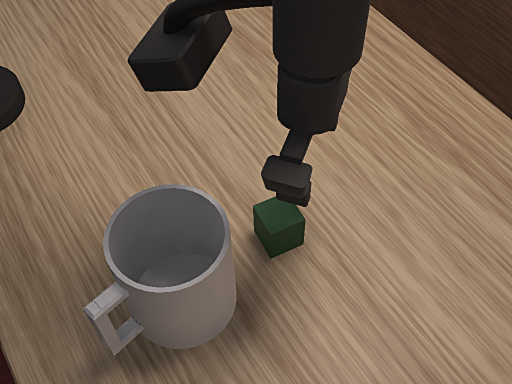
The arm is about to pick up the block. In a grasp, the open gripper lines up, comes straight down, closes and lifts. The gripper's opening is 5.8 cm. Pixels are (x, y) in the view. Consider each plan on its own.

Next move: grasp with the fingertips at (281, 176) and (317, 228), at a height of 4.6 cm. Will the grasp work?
No.

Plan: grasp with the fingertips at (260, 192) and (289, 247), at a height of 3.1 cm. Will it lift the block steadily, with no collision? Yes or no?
Yes
